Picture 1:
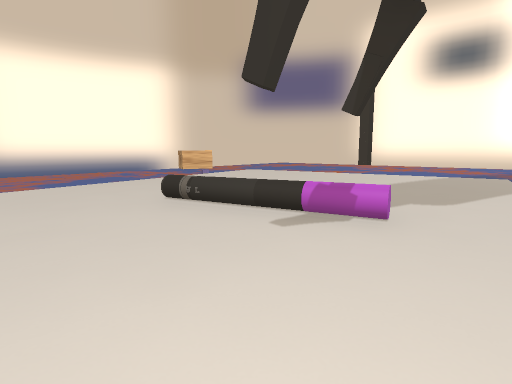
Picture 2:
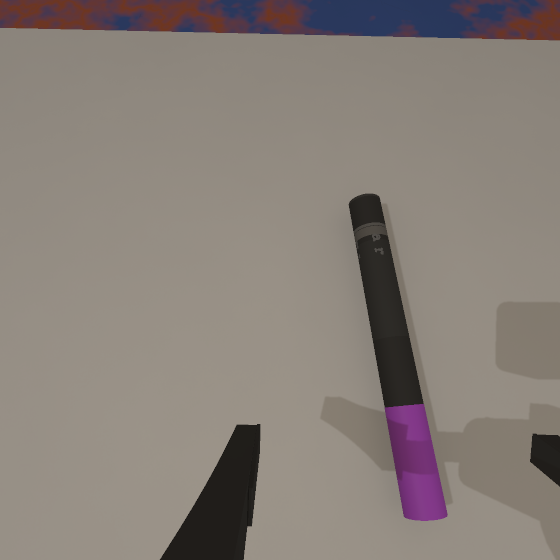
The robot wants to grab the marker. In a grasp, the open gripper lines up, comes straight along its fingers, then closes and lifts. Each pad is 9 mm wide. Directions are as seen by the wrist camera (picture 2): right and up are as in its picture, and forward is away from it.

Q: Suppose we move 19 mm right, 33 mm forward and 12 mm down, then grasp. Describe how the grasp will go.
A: It slips out as the fingers close.
